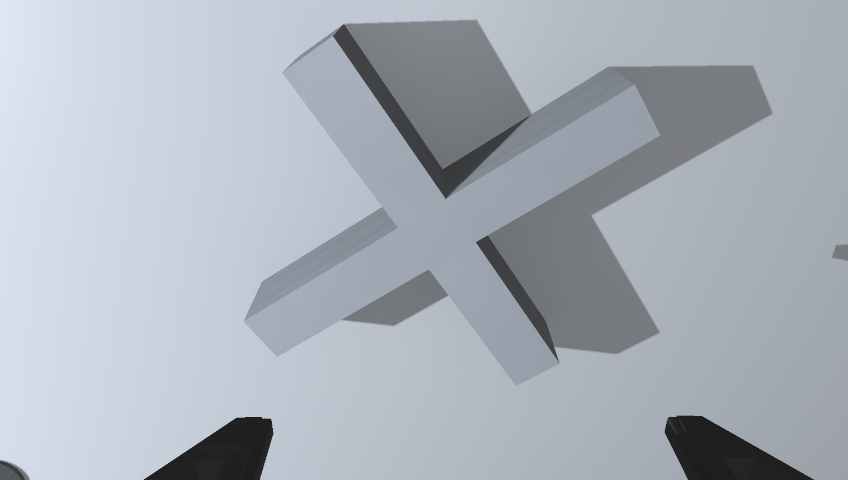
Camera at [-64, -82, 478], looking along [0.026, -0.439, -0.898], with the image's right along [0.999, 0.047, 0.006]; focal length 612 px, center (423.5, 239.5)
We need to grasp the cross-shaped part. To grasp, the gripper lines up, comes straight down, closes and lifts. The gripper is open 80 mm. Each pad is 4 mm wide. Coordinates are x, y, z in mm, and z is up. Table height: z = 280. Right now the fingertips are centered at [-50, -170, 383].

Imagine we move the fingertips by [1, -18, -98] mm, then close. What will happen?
A finger hits the cross-shaped part on the way in.
